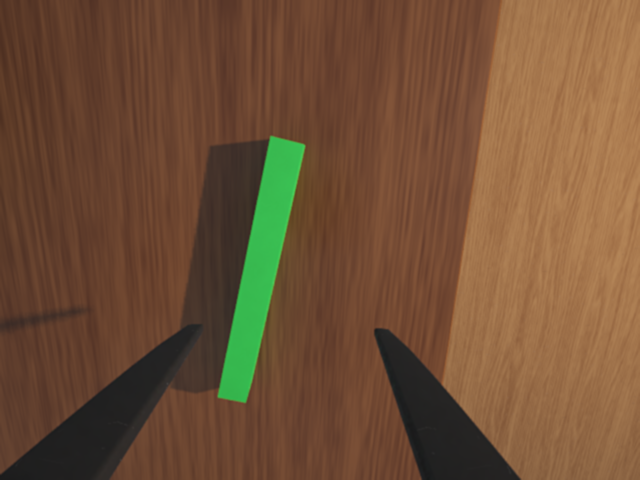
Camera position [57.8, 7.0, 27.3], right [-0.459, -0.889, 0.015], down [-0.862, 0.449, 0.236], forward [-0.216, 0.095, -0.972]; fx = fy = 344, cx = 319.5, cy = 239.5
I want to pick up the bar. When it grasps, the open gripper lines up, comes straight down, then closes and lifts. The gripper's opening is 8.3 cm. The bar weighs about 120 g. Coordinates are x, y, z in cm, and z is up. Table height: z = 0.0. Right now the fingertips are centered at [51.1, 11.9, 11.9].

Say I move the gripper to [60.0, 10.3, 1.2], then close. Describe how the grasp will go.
It's held firmly, and lifts cleanly.

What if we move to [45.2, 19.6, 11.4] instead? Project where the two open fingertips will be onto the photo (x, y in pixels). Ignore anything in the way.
[144, 466] and [292, 468]

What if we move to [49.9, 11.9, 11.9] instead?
[216, 347] and [384, 351]
